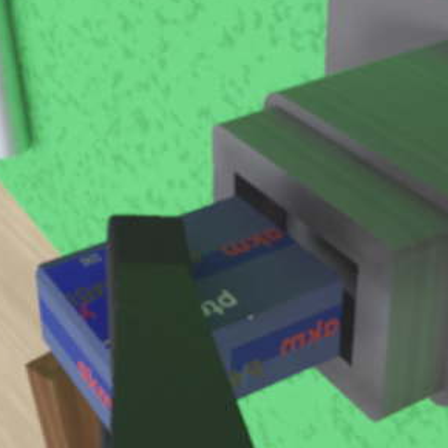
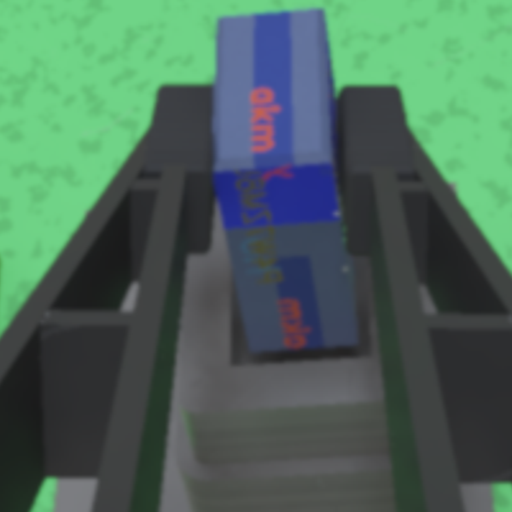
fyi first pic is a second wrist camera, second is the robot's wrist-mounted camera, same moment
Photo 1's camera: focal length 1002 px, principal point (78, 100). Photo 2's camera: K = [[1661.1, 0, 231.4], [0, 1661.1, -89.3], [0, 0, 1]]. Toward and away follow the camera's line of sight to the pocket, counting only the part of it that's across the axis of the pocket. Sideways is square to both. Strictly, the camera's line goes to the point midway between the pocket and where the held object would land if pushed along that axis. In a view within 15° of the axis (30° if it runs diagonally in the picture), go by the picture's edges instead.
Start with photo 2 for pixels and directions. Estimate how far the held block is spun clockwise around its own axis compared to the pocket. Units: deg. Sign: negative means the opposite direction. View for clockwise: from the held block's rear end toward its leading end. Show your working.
Across its leading end, its midline runs from (258, 274) to (346, 268)
Matched to the pocket, that would run from (258, 274) to (346, 268)
So it's rolled about 0°
=> 0
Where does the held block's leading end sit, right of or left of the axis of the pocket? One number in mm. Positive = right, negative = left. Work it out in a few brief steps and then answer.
Leading end at (302, 271), pocket at (298, 266)
Gap along the axis ≈ 1.3 mm
Pushed straight in, it lands at (303, 278)
Its miss has a component of 3.3 px right
Scale that way ≈ 8.34 px/mm
Offset = 3.3 / 8.34 = 0.4 mm
=> 0.4
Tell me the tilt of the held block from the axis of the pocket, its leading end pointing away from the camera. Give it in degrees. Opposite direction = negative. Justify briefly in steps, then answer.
Leading end at (302, 271)
30 mm back along its center line: (272, 97)
If it were straight, that would be at (273, 97)
The difference has a component of 0.1 px closer to the camera
At about 6.71 px/mm, that's 0.1 / 6.71 = 0.0 mm
Its rear end leans asin(0.0 / 30) = 0° that way
=> 0
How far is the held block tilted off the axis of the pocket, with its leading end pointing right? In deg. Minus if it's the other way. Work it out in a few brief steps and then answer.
Leading end at (302, 271)
30 mm back along its center line: (272, 97)
If it were straight, that would be at (273, 97)
The difference has a component of 0.3 px left
At about 9.3 px/mm, that's 0.3 / 9.3 = 0.0 mm
Its rear end leans asin(0.0 / 30) = 0° that way
=> 0
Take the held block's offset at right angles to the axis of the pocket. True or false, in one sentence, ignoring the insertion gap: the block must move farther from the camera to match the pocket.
True, it must move farther from the camera.
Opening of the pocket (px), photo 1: (289, 263)
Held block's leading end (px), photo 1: (290, 269)
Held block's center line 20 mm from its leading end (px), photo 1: (162, 319)
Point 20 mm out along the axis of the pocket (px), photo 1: (164, 312)
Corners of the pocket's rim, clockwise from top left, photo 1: (234, 170), (358, 265), (351, 367), (234, 262)
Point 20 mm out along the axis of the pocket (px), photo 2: (279, 155)
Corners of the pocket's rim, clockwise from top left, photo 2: (232, 186), (361, 176), (371, 356), (229, 366)
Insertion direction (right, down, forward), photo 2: [0.13, 0.76, 0.63]
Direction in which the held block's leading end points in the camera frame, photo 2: [0.13, 0.76, 0.63]
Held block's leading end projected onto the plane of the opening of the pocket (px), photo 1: (297, 266)
